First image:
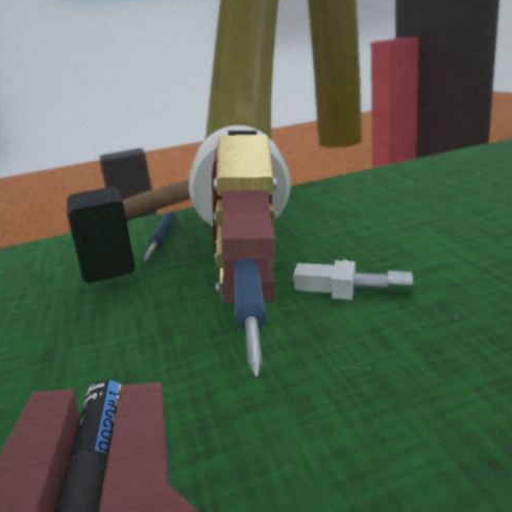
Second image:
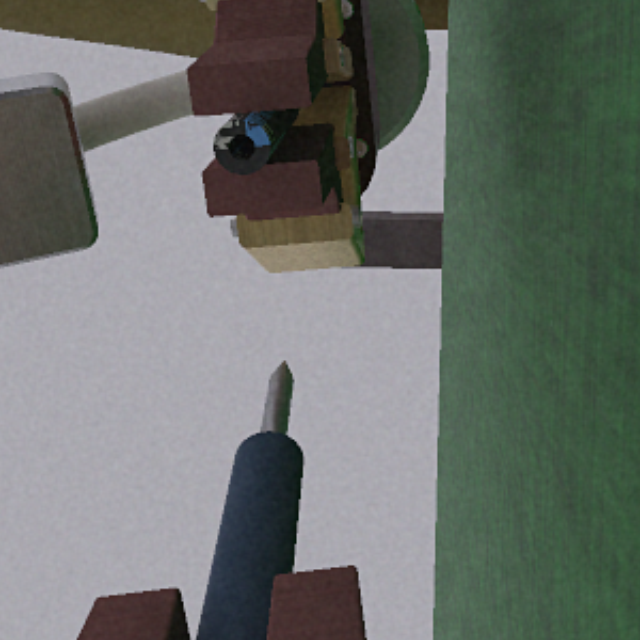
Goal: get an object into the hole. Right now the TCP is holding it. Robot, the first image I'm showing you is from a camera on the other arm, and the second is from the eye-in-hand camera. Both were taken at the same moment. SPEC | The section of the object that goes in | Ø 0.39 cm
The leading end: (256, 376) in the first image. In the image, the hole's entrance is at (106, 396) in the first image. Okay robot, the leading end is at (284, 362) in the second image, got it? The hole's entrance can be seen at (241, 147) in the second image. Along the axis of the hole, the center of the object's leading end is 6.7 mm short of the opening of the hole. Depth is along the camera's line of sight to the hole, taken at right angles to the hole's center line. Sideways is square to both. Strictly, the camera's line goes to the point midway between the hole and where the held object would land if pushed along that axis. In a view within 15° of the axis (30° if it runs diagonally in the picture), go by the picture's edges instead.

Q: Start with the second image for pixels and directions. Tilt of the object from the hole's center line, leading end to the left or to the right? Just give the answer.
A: Left
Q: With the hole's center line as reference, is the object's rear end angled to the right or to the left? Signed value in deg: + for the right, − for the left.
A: 4.9
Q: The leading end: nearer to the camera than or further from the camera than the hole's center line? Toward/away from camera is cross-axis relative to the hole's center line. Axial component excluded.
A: Further
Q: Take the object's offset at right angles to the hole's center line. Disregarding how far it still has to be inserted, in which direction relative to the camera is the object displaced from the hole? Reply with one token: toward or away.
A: away
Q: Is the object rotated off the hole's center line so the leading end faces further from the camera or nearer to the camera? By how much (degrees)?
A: 3.2° nearer
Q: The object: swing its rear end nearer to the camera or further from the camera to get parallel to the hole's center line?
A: Nearer
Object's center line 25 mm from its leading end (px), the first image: (251, 321)
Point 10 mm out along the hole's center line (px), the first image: (113, 366)
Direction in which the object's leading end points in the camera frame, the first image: [0.01, 0.29, -0.96]
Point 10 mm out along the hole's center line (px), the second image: (230, 160)
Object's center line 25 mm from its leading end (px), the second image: (270, 454)
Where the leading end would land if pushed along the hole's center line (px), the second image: (289, 345)
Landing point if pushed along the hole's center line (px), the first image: (260, 396)
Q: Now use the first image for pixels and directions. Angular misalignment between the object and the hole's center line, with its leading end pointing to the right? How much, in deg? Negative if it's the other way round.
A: -5.4
